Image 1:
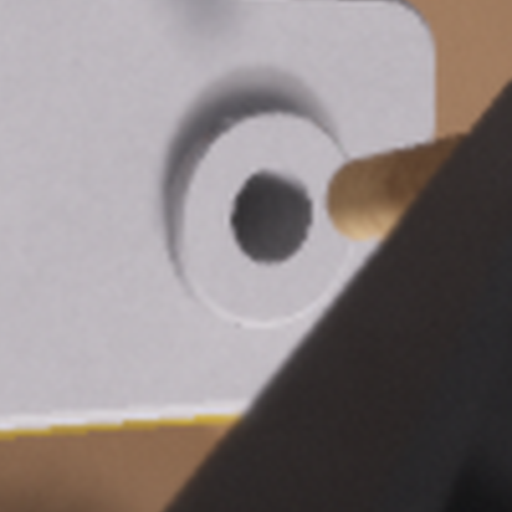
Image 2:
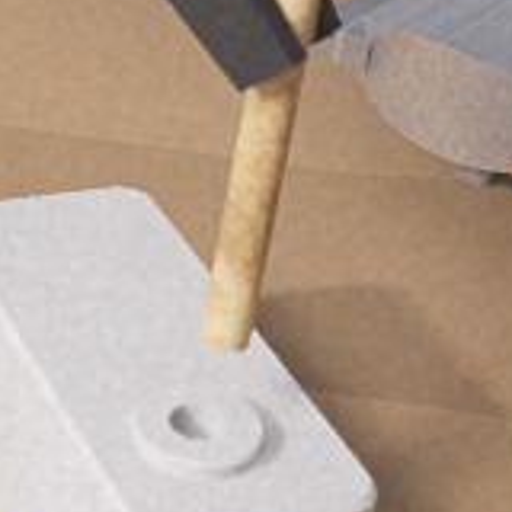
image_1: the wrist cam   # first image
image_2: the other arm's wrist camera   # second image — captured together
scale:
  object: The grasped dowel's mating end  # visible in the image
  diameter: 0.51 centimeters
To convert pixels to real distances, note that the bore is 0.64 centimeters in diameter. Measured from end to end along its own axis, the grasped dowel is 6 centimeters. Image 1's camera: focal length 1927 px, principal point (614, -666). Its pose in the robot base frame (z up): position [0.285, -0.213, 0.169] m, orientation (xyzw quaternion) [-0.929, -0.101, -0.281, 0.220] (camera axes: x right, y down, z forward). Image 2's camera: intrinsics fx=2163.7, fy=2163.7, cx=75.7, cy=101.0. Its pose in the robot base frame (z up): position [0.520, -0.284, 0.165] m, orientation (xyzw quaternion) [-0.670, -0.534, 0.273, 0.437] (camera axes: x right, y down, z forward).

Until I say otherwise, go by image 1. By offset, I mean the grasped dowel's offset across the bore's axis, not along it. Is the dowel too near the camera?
No

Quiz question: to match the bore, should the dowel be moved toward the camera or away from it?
Toward it

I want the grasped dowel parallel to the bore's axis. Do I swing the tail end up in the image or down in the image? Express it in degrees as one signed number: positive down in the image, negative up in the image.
4
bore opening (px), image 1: (272, 215)
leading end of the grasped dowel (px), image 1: (360, 199)
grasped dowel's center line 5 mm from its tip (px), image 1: (392, 192)
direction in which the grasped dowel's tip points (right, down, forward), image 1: [-0.52, 0.42, 0.74]
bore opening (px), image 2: (198, 422)
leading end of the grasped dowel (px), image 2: (224, 339)
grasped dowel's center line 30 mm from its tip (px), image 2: (277, 73)
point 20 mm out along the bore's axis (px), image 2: (223, 261)
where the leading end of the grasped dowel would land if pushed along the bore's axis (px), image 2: (210, 427)
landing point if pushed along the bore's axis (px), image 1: (287, 201)

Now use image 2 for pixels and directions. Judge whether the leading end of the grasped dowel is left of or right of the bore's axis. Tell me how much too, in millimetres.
right, 1.4 mm

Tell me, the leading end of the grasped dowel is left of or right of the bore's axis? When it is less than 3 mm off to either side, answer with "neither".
neither

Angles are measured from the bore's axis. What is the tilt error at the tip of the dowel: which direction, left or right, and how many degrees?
Left, 2°

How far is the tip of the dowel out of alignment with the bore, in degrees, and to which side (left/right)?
2 degrees, left
